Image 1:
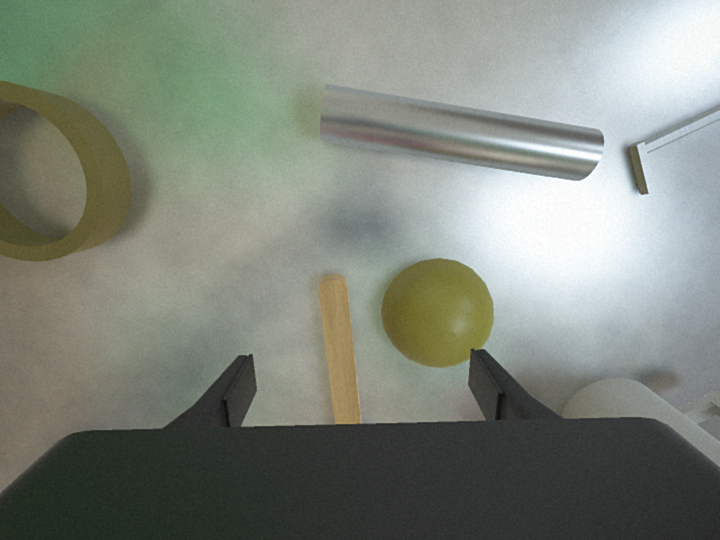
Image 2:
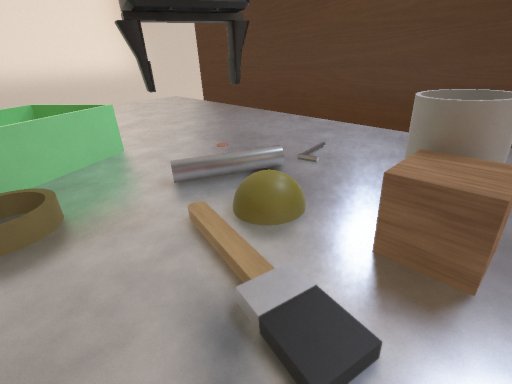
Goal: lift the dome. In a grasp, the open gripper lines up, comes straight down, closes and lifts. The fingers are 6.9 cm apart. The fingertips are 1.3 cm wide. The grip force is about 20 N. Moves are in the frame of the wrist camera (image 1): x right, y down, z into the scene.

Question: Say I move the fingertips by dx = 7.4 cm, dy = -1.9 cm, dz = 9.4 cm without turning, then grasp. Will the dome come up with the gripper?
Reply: No
